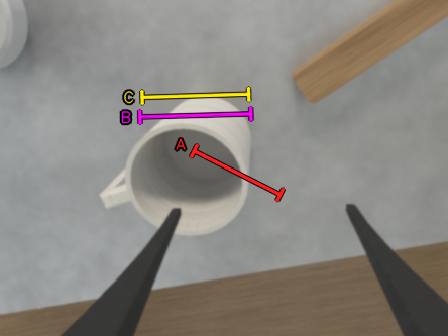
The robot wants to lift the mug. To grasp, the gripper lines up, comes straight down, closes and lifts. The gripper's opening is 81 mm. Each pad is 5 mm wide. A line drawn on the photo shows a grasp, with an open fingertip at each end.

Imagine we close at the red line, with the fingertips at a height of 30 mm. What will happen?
It's held firmly, and lifts cleanly.
